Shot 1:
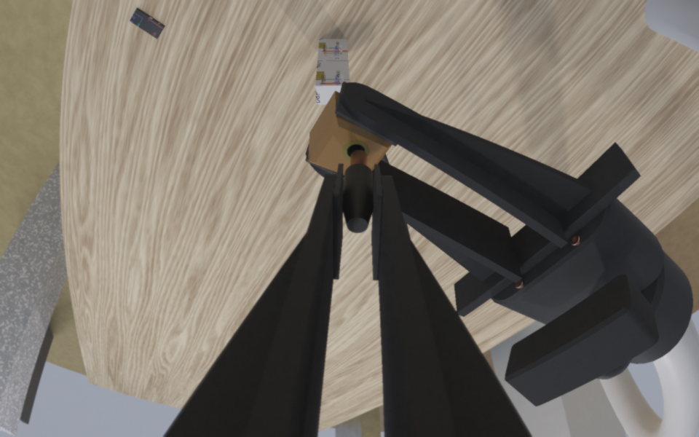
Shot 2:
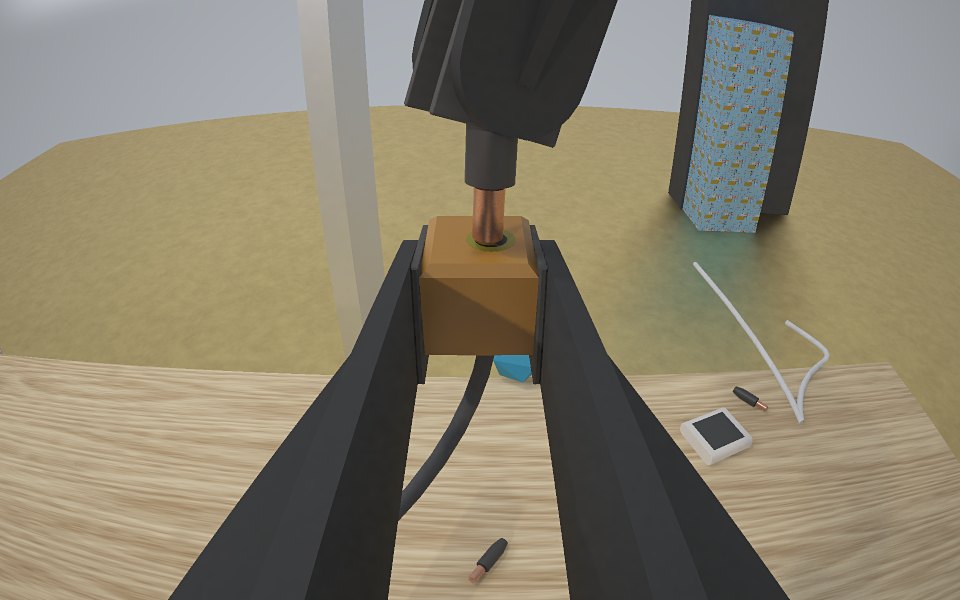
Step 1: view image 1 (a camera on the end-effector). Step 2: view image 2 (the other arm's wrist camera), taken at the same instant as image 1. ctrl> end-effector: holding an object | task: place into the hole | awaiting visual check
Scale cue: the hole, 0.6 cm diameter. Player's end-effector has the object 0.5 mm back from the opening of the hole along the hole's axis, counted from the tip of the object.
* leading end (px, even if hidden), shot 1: (359, 155)
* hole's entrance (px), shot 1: (355, 151)
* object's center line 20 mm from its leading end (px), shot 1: (358, 193)
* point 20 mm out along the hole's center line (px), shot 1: (360, 193)
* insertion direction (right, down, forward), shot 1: [-0.05, -0.73, 0.68]
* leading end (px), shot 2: (487, 241)
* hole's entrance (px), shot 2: (490, 239)
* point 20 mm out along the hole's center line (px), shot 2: (492, 133)
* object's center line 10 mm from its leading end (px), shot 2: (489, 187)
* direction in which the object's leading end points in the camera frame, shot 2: [-0.04, 0.88, 0.47]
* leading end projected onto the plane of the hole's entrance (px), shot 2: (487, 243)
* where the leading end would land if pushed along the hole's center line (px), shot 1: (358, 154)

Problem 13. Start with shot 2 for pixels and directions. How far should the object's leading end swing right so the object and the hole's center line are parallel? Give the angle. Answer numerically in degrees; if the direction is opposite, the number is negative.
2

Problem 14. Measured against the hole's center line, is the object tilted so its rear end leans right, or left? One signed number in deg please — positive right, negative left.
2

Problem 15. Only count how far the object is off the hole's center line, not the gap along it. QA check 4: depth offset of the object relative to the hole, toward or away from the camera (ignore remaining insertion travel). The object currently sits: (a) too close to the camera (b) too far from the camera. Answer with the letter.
a

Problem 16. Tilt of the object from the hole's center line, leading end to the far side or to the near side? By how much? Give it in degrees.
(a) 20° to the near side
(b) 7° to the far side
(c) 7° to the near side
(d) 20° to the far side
c

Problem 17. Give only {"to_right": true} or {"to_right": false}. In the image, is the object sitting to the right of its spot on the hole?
{"to_right": false}
